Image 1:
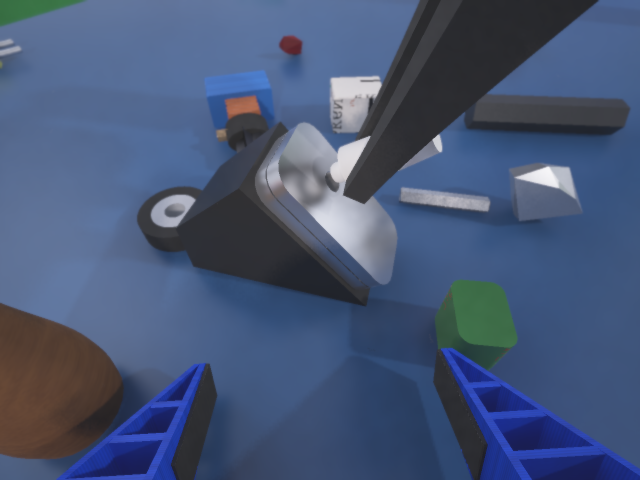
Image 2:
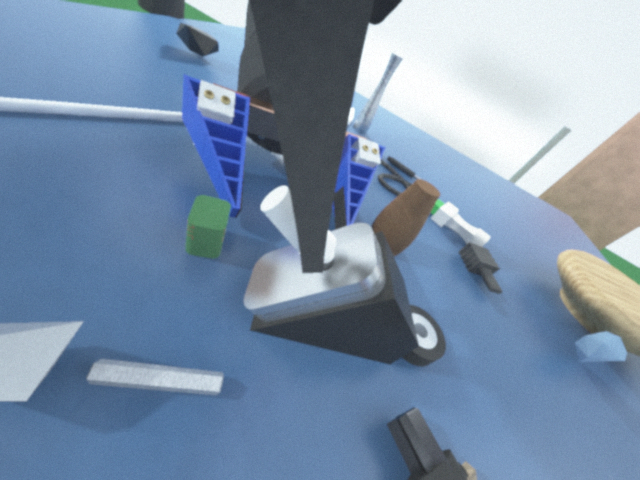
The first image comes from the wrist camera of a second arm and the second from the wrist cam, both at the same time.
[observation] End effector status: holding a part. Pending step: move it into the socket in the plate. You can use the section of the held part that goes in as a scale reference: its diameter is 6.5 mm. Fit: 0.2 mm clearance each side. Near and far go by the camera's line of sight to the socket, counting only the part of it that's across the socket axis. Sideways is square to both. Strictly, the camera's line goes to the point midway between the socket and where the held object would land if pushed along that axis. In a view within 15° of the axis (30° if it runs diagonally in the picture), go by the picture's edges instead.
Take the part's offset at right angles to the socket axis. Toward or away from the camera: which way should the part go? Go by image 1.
Away from the camera
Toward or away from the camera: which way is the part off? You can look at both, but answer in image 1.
Toward the camera
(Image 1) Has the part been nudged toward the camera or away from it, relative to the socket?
Toward it
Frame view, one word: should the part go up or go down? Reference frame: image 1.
down
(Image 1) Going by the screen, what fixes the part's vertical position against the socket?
Bring it lower
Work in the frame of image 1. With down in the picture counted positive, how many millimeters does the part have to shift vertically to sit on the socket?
1.8 mm
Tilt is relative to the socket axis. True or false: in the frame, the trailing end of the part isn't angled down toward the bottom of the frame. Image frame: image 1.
False
